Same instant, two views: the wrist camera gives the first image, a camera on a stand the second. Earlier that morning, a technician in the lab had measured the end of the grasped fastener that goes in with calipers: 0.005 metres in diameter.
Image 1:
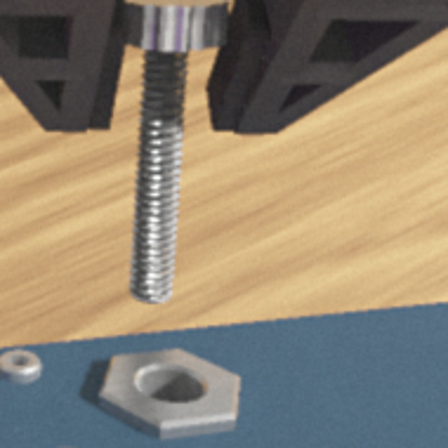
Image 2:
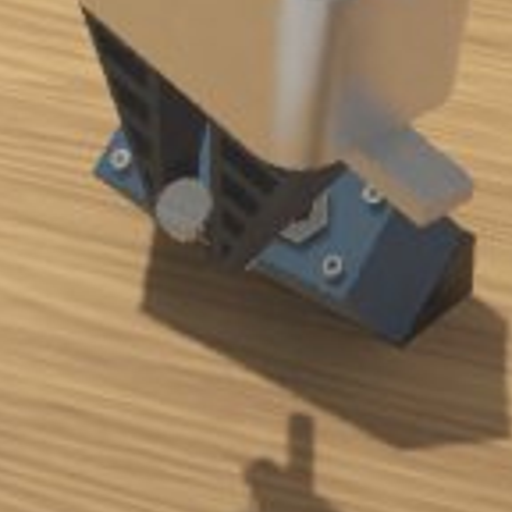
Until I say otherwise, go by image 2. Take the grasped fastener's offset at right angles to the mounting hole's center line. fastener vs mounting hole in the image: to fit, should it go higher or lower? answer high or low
high
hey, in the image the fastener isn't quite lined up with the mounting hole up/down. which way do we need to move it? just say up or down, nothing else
up
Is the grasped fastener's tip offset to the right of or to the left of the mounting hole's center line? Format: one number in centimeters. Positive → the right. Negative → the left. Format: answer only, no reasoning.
-1.13
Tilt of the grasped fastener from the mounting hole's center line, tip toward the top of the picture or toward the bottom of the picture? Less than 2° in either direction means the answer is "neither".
neither
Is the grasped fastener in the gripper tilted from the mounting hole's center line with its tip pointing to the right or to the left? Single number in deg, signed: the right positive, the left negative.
-2
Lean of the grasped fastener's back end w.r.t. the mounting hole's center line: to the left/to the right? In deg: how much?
2° right
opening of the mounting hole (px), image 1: (171, 382)
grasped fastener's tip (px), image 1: (150, 294)
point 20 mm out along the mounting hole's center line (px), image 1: (187, 188)
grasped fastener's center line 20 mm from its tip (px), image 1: (161, 124)
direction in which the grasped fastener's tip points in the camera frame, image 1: [0.00, 0.94, 0.34]
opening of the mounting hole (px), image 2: (298, 208)
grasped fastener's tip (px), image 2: (245, 259)
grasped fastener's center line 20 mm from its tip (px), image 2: (208, 228)
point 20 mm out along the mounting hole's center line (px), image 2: (259, 177)
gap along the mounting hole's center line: 0.21 cm
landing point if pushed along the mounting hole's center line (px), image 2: (249, 262)
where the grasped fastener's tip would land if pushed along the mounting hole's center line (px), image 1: (148, 310)
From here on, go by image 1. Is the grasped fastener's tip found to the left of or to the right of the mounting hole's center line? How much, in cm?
0.28 cm left
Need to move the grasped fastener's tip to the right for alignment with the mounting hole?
yes
